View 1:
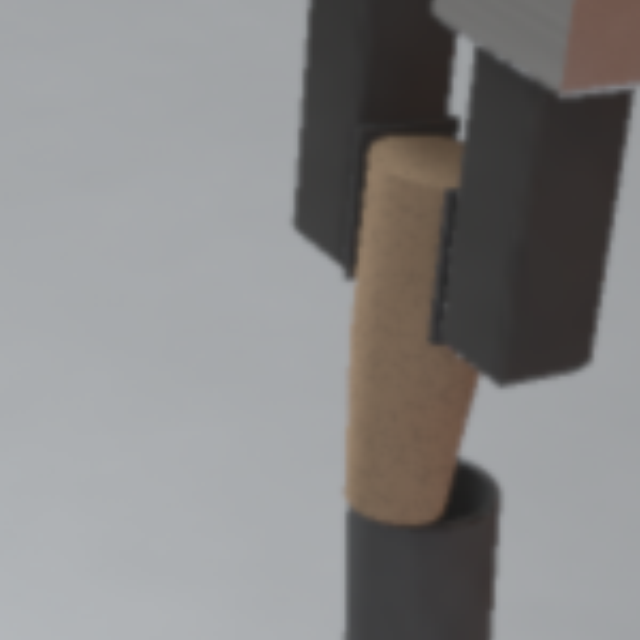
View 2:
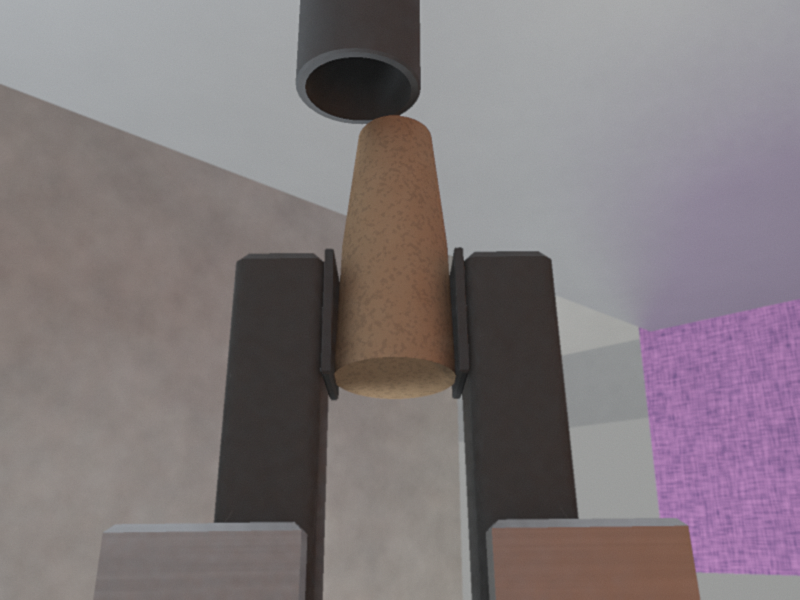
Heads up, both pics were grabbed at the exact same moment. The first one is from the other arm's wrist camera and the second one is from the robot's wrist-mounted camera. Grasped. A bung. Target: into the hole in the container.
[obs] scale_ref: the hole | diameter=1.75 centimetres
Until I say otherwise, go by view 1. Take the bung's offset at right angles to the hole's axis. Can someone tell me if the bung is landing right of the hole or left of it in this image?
It's landing left of it.
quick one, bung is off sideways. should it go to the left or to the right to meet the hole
to the right
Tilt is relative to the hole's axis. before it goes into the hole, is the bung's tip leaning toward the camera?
yes
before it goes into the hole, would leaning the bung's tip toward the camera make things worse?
yes
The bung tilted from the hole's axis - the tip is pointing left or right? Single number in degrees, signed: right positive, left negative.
-6
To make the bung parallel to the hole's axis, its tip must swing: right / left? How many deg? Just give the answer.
right, 6°
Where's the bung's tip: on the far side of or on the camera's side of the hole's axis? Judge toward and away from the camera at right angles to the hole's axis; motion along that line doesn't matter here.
camera's side
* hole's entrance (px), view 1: [424, 488]
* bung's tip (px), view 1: [393, 500]
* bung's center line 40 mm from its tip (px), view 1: [440, 198]
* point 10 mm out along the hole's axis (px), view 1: [427, 421]
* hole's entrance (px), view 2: [358, 91]
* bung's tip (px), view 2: [395, 140]
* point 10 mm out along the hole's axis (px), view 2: [357, 144]
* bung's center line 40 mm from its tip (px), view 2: [394, 352]
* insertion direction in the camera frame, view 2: [0.00, -0.95, 0.32]
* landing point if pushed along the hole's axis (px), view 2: [395, 121]
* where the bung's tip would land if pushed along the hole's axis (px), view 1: [392, 526]
